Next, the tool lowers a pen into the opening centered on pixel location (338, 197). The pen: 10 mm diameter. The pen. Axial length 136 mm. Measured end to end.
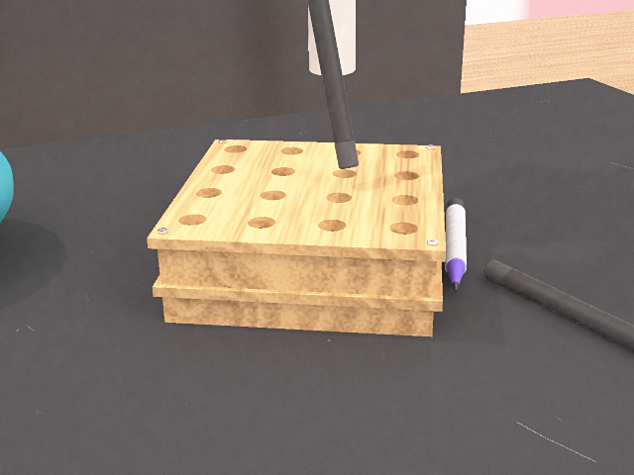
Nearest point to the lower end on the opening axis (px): (338, 177)
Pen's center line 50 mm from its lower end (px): (330, 64)
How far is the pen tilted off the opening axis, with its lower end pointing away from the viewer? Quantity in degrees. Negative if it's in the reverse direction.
-19
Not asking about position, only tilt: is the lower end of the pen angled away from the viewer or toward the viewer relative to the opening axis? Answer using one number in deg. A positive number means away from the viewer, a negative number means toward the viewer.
-19
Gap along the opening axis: 10.2 mm
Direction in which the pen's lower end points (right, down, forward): [0.19, 0.98, 0.11]
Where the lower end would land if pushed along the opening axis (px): (349, 187)
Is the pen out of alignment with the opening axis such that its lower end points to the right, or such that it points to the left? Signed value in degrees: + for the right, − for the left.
11
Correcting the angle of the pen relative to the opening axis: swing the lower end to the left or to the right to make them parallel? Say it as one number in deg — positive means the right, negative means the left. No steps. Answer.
-11
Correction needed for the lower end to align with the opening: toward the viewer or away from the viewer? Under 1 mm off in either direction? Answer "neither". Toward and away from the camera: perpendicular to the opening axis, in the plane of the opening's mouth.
Toward
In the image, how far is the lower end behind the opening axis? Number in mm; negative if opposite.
12.9
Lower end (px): (349, 167)
